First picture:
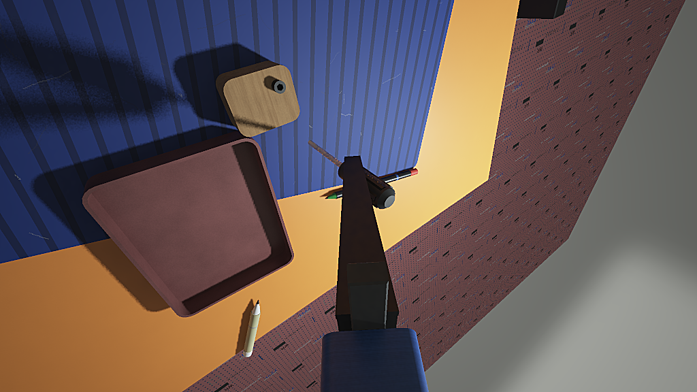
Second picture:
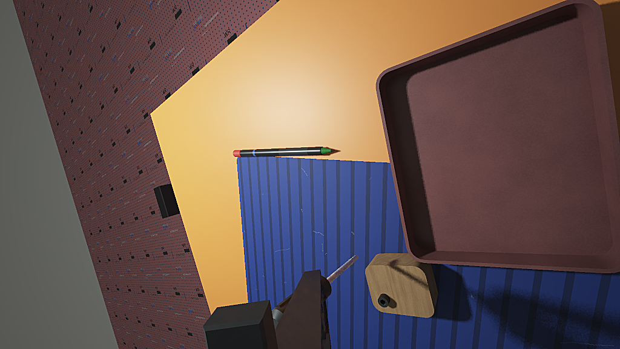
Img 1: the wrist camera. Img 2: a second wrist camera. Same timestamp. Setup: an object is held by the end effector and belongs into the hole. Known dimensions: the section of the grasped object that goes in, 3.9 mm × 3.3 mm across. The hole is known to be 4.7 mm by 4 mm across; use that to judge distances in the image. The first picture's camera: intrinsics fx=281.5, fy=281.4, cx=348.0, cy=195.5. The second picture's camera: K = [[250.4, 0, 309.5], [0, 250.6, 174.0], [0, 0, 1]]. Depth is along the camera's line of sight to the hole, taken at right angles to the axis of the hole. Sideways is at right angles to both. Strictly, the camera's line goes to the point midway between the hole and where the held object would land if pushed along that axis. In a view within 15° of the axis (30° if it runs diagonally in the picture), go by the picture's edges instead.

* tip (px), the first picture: [309, 142]
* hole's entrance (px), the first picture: [280, 87]
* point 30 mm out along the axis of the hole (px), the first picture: [297, 96]
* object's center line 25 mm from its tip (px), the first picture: [326, 154]
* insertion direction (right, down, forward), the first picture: [-0.55, -0.46, 0.70]
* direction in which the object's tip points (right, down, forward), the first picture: [-0.59, -0.49, 0.64]
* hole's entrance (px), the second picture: [382, 302]
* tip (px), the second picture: [356, 256]
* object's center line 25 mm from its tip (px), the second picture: [341, 269]
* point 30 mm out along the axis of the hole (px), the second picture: [370, 326]
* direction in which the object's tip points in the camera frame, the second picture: [0.59, -0.11, 0.80]
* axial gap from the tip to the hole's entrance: 10 mm
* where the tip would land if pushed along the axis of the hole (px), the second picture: [361, 251]
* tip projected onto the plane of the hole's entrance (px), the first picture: [304, 138]

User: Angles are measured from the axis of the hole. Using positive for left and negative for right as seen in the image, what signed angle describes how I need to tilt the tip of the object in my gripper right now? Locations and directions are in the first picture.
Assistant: -2.9°

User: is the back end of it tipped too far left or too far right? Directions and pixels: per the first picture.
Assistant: right

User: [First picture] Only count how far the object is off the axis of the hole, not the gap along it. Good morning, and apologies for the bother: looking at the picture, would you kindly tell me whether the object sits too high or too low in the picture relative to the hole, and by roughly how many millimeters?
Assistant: Too low, by 42 mm

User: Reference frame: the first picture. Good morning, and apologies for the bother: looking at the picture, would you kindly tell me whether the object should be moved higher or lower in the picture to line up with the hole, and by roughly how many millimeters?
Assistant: Higher, by 42 mm

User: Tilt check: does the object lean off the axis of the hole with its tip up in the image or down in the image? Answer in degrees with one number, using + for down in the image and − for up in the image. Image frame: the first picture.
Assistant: -3.2

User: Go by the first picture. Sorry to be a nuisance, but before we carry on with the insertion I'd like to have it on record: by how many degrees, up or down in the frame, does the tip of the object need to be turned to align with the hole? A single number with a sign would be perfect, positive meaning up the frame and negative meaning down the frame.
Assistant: -3.2°

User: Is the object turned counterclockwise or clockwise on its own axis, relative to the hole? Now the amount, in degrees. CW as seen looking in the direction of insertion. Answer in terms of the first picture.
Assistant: Hard to tell from this view: probably between 21.0° clockwise and 24.0° counterclockwise. A closer look or another angle would help.

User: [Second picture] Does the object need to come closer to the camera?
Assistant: No.

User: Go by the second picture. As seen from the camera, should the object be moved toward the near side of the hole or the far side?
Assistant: far
